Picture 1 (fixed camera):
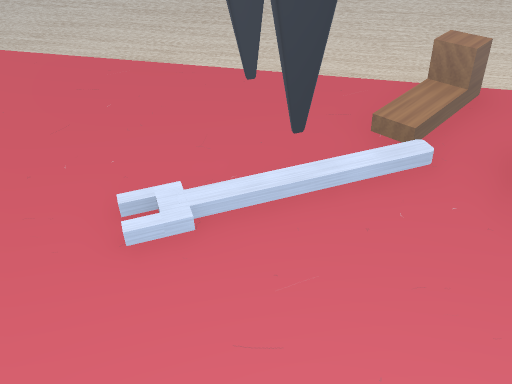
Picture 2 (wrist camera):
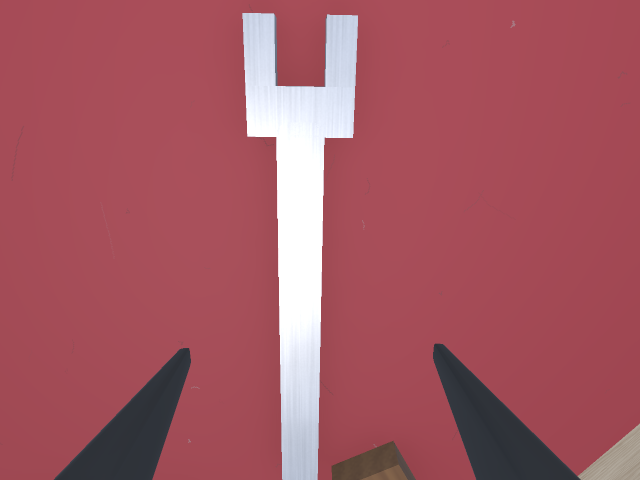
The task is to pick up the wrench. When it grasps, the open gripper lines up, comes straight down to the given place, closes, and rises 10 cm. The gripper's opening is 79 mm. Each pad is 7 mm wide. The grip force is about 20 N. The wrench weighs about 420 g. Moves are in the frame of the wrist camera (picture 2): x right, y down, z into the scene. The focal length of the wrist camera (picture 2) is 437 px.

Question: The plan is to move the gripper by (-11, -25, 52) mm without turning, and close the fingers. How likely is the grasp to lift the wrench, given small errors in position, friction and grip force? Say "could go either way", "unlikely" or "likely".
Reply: likely

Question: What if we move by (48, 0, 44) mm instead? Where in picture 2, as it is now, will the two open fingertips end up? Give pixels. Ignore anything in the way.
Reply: (333, 327) and (518, 324)

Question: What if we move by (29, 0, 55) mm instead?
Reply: (291, 323) and (466, 320)

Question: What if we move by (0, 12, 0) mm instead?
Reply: (190, 391) and (433, 387)

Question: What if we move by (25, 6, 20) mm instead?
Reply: (273, 358) and (485, 354)

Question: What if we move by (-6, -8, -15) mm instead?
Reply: (152, 340) and (425, 335)

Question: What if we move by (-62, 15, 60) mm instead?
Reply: (95, 354) and (266, 351)

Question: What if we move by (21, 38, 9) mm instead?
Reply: (258, 459) and (485, 454)
